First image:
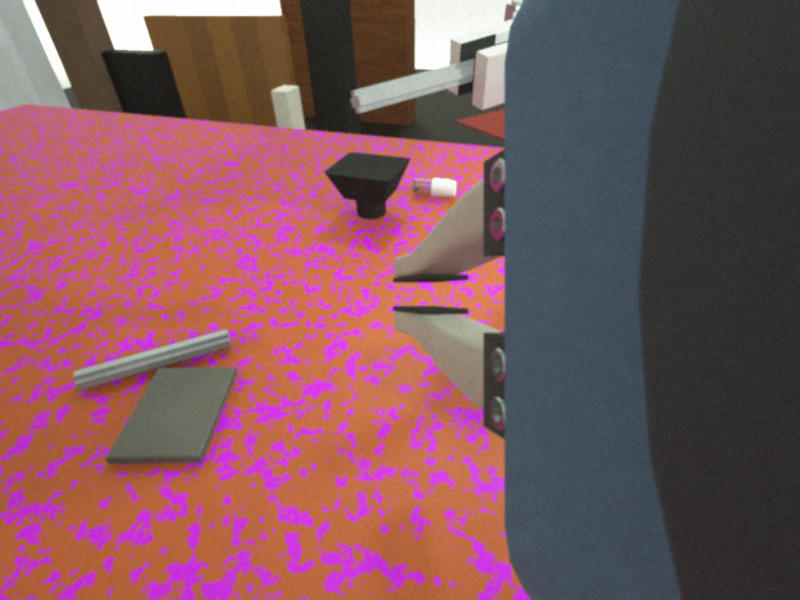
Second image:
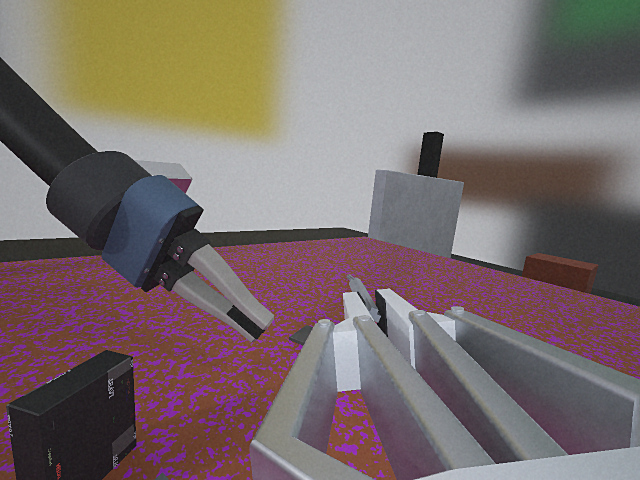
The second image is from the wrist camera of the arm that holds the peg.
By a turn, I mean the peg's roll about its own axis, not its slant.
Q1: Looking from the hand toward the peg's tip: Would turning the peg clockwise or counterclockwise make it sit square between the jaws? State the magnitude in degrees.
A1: 27° counterclockwise
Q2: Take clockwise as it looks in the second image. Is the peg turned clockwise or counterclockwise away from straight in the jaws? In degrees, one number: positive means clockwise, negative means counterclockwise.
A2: 27
